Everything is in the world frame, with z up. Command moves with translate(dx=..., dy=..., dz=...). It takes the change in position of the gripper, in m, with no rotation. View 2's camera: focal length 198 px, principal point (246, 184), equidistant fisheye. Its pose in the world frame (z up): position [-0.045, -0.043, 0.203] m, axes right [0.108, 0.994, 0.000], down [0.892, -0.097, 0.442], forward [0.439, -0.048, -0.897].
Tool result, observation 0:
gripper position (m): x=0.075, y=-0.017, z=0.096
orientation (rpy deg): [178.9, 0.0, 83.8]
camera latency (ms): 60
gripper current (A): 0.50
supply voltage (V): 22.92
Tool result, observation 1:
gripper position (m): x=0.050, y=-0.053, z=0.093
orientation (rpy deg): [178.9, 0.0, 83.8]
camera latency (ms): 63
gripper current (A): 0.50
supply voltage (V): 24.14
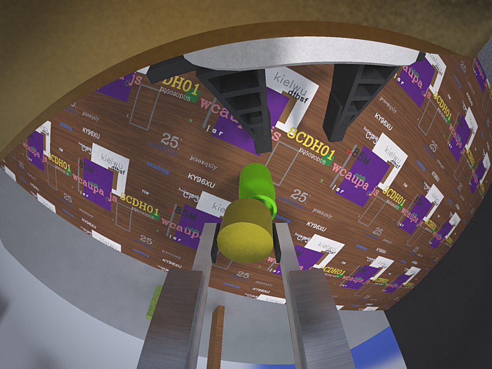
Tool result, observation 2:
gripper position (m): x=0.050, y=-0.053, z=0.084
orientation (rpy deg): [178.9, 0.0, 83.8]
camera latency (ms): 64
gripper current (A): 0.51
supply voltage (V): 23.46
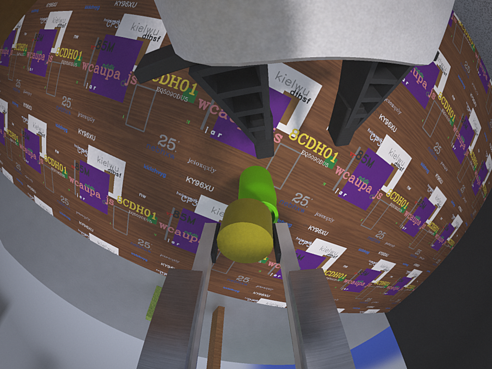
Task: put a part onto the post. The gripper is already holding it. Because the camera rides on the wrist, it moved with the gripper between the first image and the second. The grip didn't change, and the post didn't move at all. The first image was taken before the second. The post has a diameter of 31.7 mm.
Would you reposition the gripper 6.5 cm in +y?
translate(dx=0.000, dy=0.065, dz=0.000)
